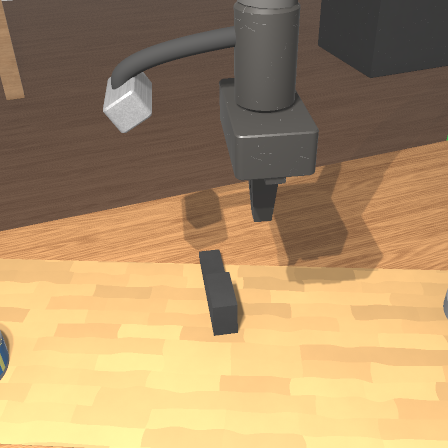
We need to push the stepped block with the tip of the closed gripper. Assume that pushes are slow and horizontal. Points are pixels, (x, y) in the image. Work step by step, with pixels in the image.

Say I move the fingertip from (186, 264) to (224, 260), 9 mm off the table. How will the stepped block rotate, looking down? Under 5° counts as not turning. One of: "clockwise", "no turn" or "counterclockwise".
Center of mass: (219, 293)
Looking along the push, its line passes 63 mm left of the center of mass.
Pushing on the left turns it clockwise.
Answer: clockwise
